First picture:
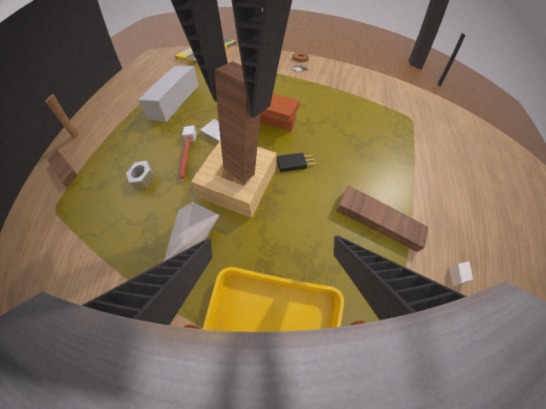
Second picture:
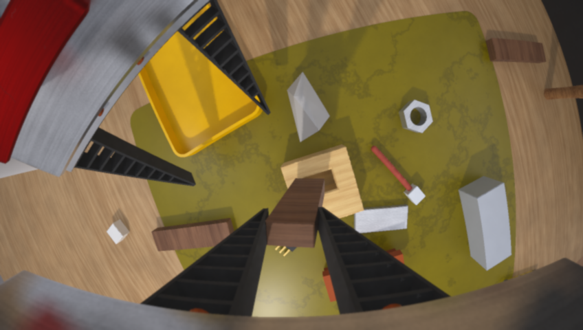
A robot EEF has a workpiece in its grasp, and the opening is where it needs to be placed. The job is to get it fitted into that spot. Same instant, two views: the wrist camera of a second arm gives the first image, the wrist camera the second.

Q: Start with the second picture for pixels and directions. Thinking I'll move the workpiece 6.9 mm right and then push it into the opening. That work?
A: Not yet. Swing the workpiece's back end 5.9° right, pivoting on its tip. Twist it 17.0° counterclockwise, as seen from its back end. Then make that move, and push it straight in.
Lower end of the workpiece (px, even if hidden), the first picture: (238, 171)
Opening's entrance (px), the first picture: (233, 171)
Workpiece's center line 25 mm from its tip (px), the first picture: (238, 151)
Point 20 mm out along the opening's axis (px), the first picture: (230, 156)
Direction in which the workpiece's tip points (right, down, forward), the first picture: [-0.12, 0.44, 0.89]
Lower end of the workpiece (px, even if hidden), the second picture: (310, 186)
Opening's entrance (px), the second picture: (318, 184)
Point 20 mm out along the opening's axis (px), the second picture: (319, 189)
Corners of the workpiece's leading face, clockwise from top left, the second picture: (296, 178), (323, 179), (323, 193), (296, 192)
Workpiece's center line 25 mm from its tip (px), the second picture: (306, 195)
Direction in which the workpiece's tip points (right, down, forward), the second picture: [0.16, -0.19, 0.97]
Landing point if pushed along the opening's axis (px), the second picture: (310, 184)
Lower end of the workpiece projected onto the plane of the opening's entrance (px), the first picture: (239, 175)
